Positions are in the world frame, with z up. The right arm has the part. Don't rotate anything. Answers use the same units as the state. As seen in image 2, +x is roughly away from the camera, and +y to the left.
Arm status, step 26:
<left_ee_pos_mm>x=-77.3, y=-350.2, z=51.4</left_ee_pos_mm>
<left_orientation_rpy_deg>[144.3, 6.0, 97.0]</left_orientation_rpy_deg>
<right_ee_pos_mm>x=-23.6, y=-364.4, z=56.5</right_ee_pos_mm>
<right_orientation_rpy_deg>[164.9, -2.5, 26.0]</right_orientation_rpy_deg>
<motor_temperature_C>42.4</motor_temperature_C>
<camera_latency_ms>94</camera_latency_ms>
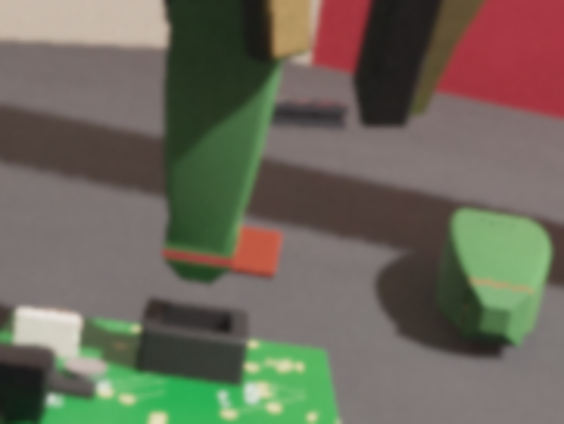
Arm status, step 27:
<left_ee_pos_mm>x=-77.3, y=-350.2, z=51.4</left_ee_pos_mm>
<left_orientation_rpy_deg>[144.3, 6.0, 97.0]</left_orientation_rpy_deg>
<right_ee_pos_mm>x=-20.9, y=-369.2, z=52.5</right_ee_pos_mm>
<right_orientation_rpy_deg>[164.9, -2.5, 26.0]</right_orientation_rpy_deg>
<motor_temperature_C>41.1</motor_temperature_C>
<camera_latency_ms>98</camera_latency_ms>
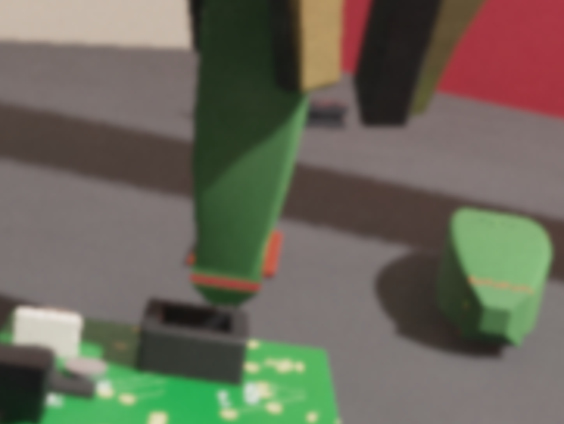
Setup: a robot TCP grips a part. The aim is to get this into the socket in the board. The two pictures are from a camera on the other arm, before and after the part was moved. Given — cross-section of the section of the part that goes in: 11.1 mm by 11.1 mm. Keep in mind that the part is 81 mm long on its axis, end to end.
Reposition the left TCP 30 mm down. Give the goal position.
x=-77.3, y=-350.2, z=21.4
